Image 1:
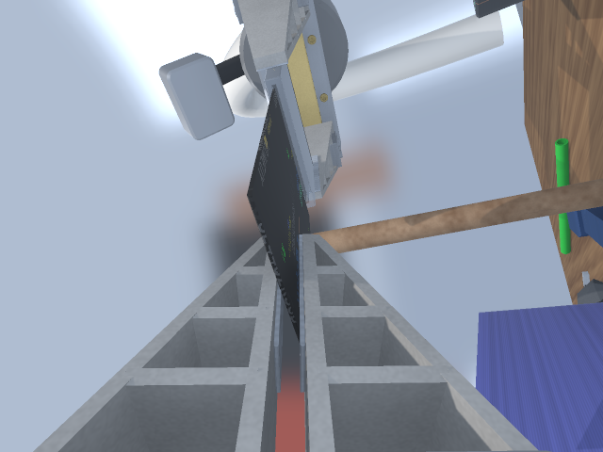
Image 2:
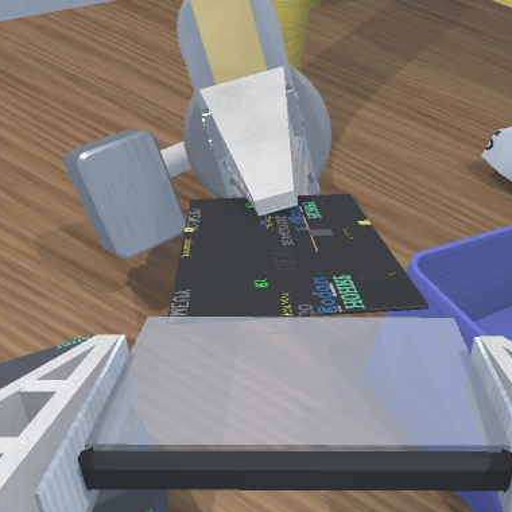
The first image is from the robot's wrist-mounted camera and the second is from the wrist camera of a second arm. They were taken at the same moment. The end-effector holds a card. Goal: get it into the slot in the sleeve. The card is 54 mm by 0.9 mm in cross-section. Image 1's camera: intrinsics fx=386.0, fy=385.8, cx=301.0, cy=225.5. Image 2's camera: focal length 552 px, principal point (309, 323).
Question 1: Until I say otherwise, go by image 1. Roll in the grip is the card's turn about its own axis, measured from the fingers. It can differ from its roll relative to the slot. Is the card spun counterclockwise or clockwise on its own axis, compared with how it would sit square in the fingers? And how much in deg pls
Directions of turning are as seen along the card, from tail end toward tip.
Counterclockwise, 14°

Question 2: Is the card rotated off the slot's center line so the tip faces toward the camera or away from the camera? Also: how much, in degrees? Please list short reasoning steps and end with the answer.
If it were straight, the card would be seen about 29° from end-on
It's seen about 21° from end-on
Its tail end leans 29 - 21 = 8° toward the camera, so its tip points away from the camera
Final answer: Away, 8°
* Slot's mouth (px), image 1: (292, 150)
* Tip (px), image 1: (292, 157)
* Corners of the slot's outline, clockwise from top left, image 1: (273, 88), (276, 87), (308, 201), (305, 202)
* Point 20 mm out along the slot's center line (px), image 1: (292, 176)
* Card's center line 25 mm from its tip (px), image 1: (292, 184)
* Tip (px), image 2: (301, 315)
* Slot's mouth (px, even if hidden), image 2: (301, 329)
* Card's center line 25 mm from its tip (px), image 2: (289, 267)
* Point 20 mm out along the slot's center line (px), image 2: (302, 283)
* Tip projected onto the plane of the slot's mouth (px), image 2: (301, 329)
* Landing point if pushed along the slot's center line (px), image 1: (292, 150)
